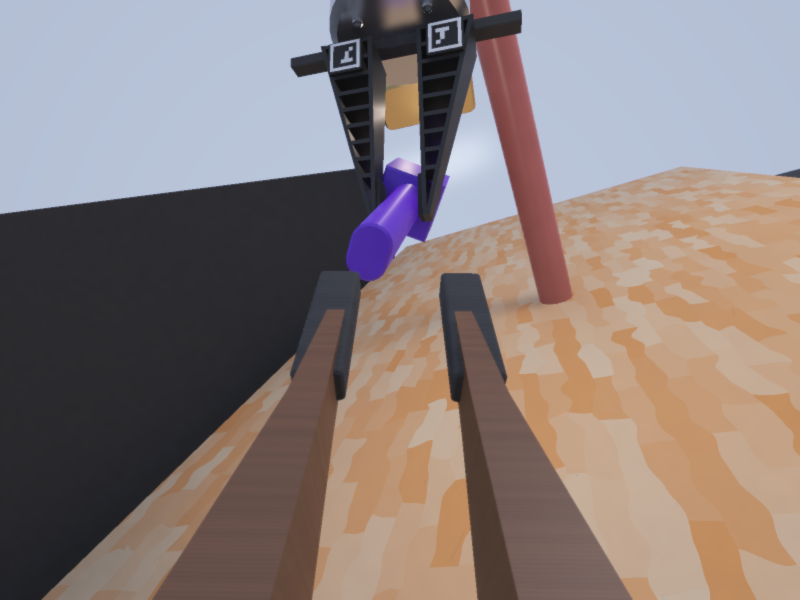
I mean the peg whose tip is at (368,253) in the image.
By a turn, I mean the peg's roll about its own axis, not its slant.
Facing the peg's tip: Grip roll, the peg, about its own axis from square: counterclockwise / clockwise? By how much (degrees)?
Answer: clockwise, 26.1°
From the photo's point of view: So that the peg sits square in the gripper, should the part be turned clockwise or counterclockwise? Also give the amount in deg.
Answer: counterclockwise, 26.1°
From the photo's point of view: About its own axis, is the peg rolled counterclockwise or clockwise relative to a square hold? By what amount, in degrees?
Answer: clockwise, 26.1°
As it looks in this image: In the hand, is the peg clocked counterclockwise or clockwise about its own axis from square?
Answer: clockwise
